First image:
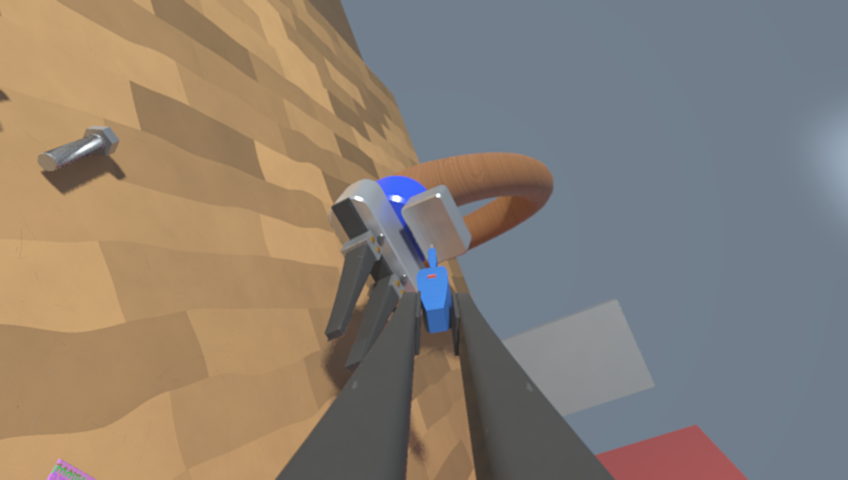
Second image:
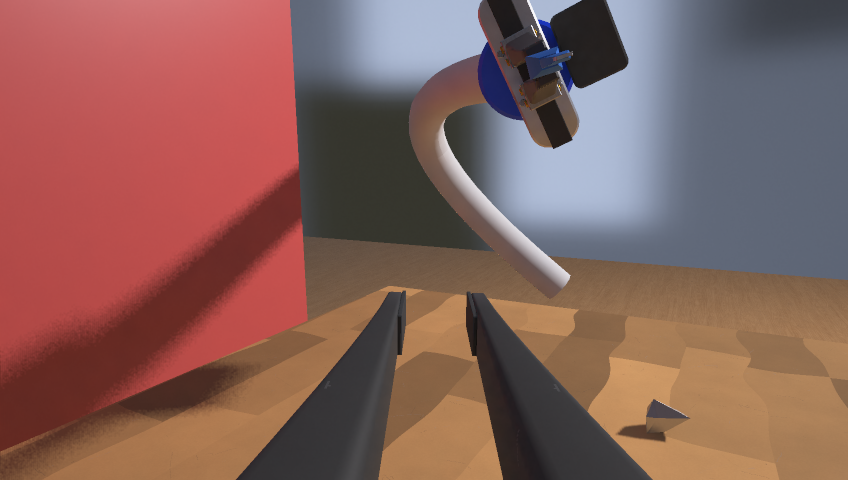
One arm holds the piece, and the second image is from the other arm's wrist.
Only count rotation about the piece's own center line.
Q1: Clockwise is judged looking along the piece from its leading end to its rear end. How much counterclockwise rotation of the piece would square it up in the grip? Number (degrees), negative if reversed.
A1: 10
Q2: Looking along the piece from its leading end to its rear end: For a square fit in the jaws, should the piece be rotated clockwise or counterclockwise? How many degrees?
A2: 10° counterclockwise
